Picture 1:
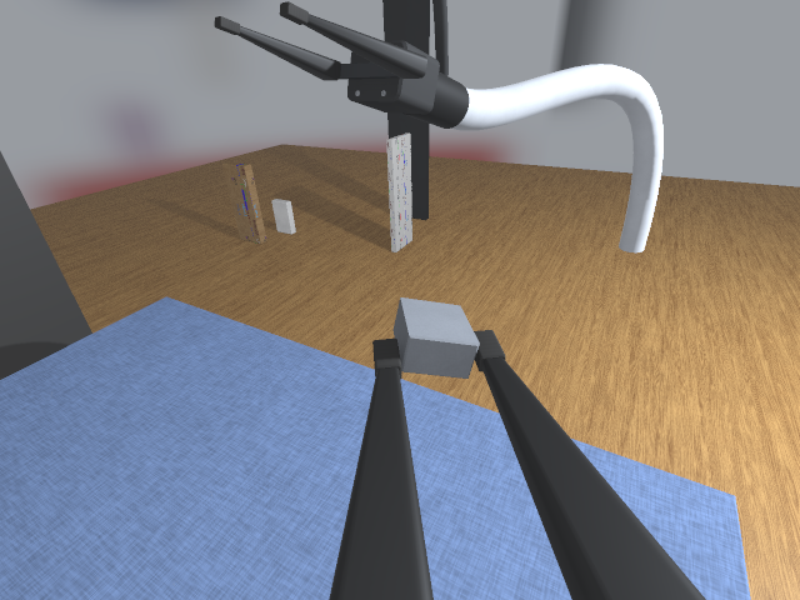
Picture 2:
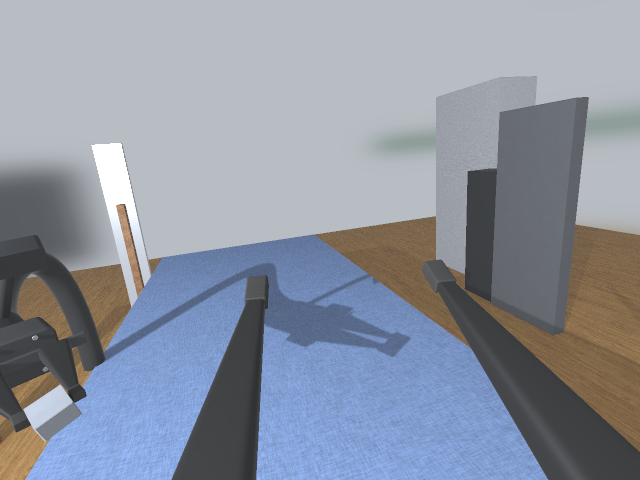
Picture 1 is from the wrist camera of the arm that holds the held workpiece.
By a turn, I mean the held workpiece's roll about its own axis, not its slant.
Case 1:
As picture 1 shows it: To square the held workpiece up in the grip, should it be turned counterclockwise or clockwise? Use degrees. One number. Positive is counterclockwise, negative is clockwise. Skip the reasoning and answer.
14

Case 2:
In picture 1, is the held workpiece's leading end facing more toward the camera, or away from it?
away
